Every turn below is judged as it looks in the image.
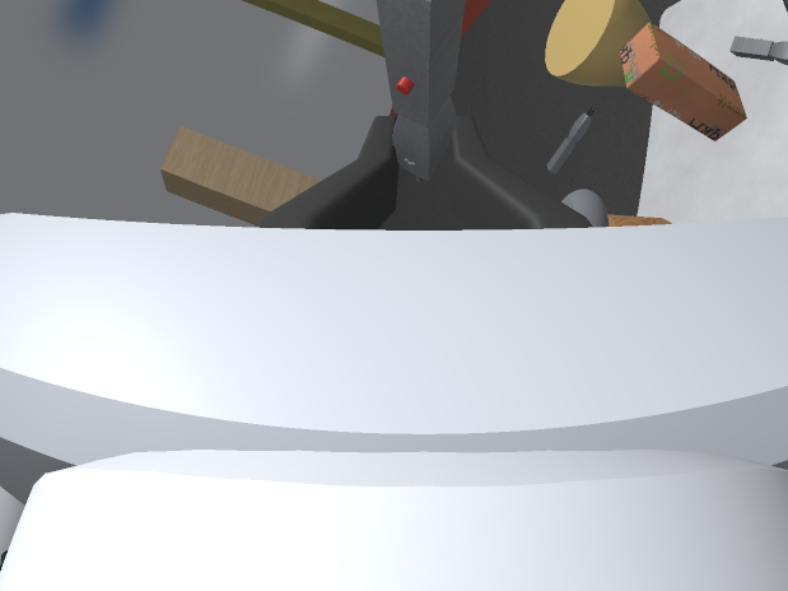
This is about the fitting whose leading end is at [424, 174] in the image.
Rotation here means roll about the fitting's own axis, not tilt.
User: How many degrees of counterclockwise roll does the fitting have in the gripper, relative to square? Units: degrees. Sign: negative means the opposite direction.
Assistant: -30

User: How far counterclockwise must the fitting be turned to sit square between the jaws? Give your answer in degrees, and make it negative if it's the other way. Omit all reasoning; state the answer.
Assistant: 30
